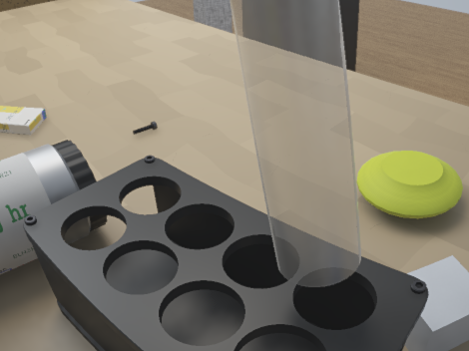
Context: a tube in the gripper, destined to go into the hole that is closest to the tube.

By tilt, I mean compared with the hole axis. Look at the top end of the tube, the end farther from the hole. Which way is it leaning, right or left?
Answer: Left
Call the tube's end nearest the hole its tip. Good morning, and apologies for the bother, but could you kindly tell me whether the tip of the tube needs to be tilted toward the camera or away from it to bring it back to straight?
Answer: Away
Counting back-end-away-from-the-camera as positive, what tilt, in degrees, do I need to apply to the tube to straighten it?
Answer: -3 degrees
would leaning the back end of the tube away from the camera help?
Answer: no
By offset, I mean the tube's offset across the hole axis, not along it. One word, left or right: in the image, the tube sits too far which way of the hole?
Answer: left
